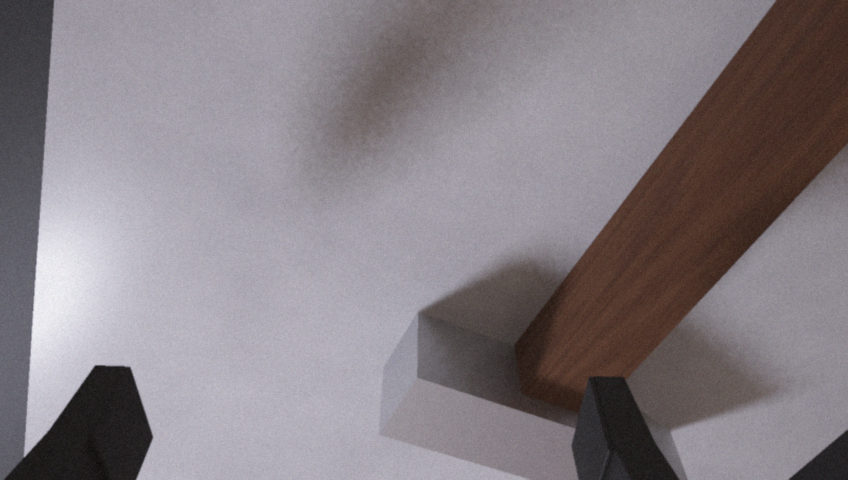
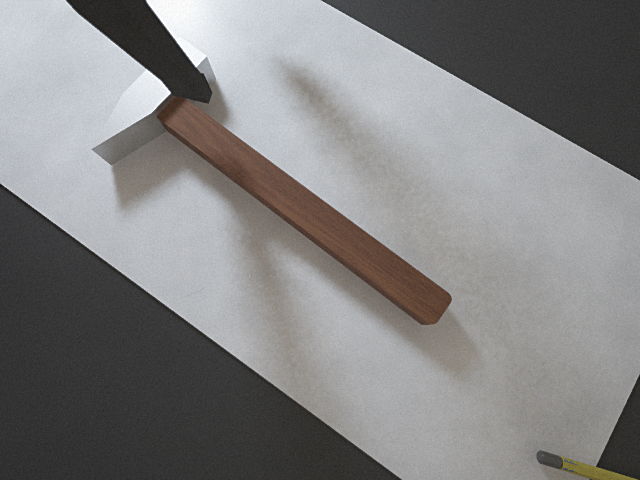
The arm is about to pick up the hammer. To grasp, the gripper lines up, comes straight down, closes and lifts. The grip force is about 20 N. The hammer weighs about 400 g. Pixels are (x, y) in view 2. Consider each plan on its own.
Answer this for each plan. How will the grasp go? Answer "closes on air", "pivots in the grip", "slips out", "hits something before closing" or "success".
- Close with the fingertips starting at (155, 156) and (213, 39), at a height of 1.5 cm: success
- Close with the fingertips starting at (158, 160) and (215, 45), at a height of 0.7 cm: success
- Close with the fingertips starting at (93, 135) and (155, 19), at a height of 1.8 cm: hits something before closing
